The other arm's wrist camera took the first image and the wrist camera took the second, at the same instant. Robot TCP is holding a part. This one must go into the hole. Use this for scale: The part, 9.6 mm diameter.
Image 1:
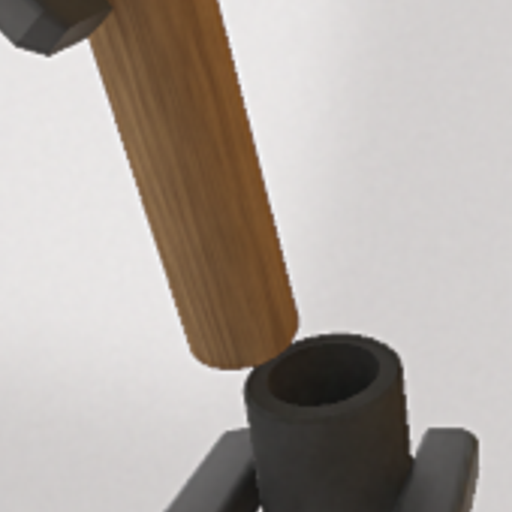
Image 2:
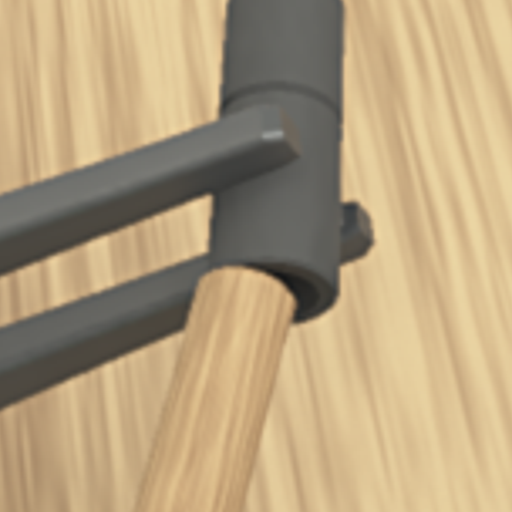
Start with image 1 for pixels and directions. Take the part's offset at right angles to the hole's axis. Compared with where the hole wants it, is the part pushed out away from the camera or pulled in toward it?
Pushed out
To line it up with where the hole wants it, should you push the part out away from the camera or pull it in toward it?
Pull in
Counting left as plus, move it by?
-6.0 mm
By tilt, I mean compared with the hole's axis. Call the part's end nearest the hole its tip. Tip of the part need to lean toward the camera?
Yes
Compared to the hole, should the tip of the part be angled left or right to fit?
Left.
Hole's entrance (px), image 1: [323, 373]
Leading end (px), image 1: [246, 337]
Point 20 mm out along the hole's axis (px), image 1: [297, 172]
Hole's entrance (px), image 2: [272, 295]
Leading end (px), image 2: [248, 287]
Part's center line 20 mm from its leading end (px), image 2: [197, 477]
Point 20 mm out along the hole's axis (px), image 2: [263, 474]
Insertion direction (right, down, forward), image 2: [-0.03, -0.85, 0.53]
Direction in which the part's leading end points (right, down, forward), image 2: [0.17, -0.86, 0.48]
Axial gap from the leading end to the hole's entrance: 3.0 mm
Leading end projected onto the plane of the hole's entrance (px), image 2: [250, 261]
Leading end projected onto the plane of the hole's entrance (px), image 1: [251, 366]
